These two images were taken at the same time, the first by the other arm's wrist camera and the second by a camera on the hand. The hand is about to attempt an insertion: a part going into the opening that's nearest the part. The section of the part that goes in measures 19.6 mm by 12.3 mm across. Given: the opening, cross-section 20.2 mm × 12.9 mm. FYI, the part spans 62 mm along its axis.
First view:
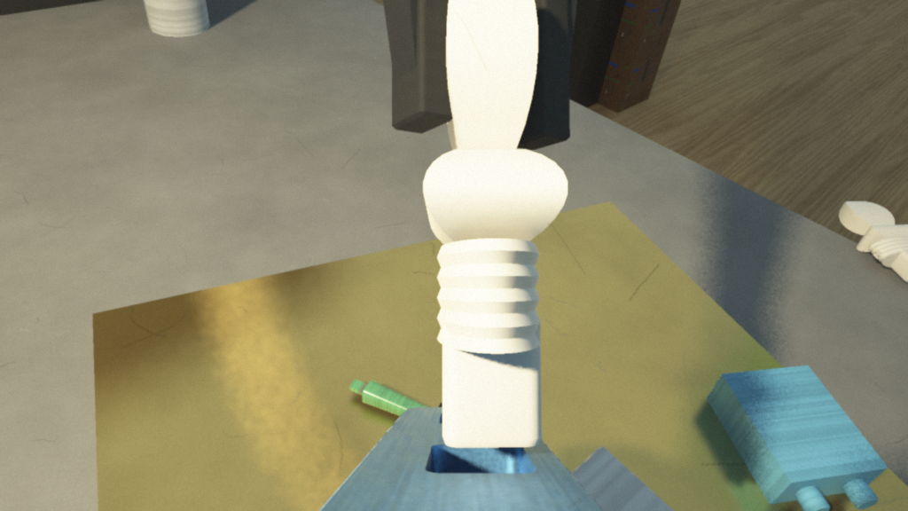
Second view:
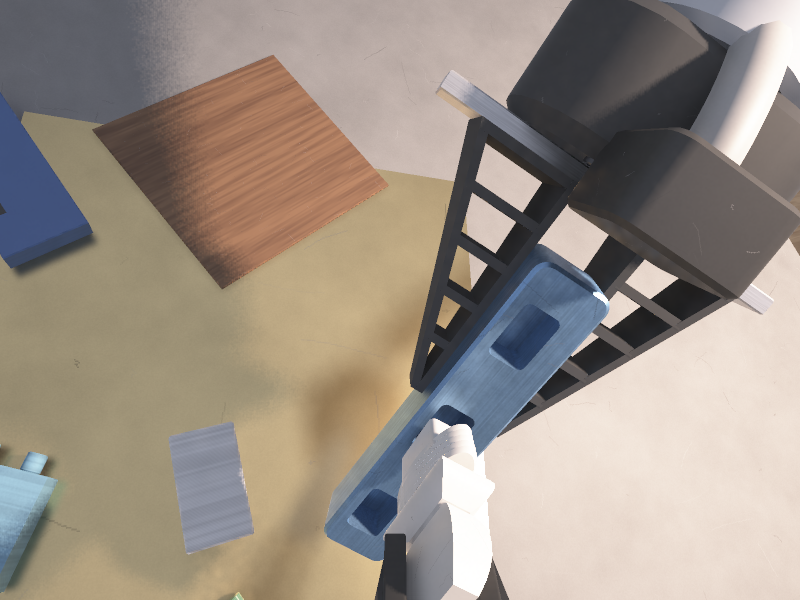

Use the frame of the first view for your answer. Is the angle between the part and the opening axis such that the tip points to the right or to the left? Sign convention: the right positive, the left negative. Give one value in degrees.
0
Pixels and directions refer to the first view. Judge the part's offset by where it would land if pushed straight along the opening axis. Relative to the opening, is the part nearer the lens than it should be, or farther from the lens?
Farther
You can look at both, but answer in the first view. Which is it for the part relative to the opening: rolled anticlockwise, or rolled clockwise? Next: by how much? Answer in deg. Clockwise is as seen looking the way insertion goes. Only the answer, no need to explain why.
2° anticlockwise
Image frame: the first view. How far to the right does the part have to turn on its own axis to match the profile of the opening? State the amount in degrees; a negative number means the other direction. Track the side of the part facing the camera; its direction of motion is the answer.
-2
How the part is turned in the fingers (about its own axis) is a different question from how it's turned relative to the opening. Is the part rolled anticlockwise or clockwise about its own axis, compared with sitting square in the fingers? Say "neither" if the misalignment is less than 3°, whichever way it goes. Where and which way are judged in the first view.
clockwise
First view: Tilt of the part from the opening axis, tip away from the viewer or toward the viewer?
away
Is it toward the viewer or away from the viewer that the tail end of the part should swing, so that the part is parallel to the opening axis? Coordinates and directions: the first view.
away
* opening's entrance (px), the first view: [478, 456]
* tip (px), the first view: [487, 428]
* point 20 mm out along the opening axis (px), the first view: [477, 301]
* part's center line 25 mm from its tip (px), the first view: [486, 246]
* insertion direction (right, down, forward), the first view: [0.00, 0.99, -0.15]
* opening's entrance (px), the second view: [443, 433]
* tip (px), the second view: [431, 446]
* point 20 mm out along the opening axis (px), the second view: [444, 475]
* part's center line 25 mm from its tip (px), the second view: [436, 497]
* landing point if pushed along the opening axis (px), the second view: [431, 440]
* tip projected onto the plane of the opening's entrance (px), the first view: [487, 450]
